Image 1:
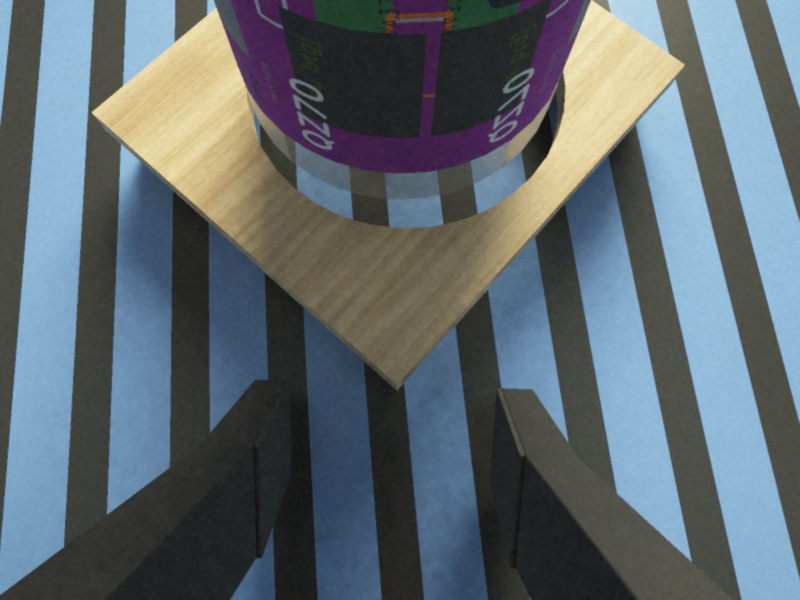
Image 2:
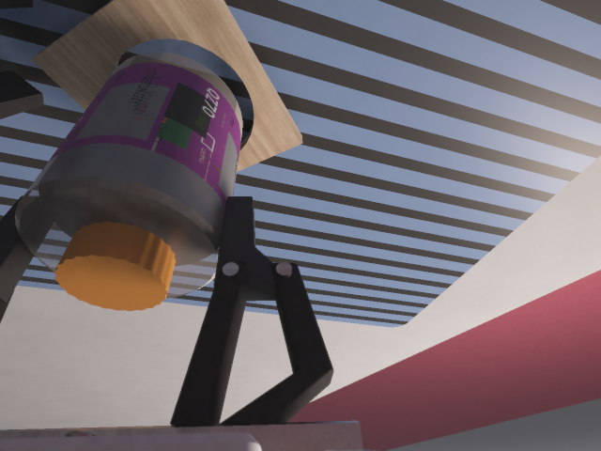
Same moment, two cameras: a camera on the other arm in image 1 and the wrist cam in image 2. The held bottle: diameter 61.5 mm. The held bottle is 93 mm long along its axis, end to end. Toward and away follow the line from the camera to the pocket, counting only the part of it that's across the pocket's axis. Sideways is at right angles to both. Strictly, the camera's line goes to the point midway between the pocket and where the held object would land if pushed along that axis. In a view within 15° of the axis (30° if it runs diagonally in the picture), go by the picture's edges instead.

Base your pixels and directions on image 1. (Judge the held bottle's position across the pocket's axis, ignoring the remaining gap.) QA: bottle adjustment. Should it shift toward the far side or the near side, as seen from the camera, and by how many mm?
Far side, 1.9 mm
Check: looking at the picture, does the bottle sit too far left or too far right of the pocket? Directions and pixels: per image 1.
Too far left
